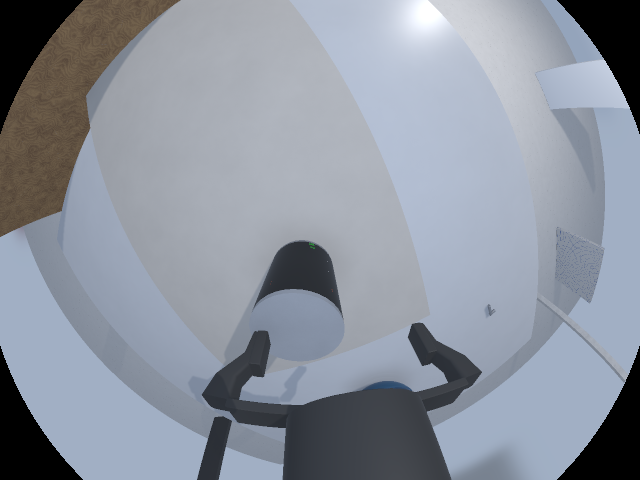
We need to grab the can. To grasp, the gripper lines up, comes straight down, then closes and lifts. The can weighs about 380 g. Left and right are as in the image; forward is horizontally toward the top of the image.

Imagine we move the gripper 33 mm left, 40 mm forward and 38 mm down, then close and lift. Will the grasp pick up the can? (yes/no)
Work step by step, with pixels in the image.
Open fingertips: [234, 267] and [364, 266]
Their height above the table: 79 mm
Way in: clear.
The fingers overlap it by 31 mm from their tips.
They meet a corner or a slope.
That's too steep for friction to hold.
Answer: no
